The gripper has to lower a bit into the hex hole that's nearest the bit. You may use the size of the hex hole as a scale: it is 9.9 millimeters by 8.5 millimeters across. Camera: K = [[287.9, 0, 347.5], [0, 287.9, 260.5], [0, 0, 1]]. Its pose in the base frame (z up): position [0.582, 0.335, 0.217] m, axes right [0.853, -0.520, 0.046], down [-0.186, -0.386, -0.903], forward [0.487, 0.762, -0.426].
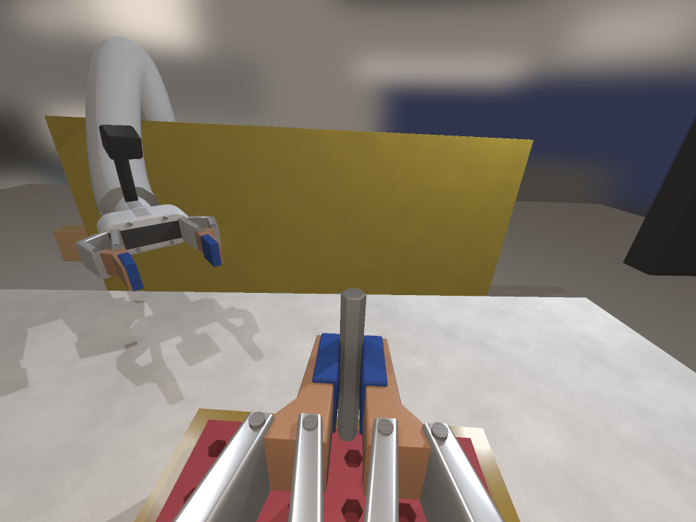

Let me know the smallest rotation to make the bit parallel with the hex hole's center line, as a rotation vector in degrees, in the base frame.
[2, -1, 0]

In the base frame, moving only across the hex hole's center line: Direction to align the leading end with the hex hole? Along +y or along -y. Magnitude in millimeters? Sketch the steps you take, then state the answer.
Move right ≈ 3.9 mm, along [0.81, -0.59, 0.00]
Move to the far side ≈ 0.4 mm, along [0.59, 0.81, 0.00]
y: 3.9 × -0.59 + 0.4 × 0.81 = -2.0 mm
=> 2.0 mm -y

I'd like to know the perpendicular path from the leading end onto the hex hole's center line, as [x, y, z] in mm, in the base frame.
[3.4, -2.0, 0.0]

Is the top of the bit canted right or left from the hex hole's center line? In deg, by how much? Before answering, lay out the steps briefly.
Leading end at [347, 433]
50 mm back along its center line: [351, 349]
If it were straight, that would be at [352, 352]
The difference has a component of 2.1 px left
At about 2.47 px/mm, that's 2.1 / 2.47 = 0.9 mm
Its top leans asin(0.9 / 50) = 1° that way, so its leading end points right
=> 1° left

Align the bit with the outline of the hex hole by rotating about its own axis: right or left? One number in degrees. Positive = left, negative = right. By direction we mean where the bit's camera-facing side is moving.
0

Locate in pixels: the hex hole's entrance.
[353, 458]

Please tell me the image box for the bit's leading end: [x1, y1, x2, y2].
[339, 426, 355, 440]

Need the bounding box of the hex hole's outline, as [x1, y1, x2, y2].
[344, 449, 362, 467]

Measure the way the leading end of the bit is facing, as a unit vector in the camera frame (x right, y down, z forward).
[-0.03, 0.92, 0.39]

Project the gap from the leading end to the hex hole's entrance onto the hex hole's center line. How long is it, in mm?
19.4 mm

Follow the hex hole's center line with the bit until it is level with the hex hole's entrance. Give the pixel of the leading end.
[345, 458]
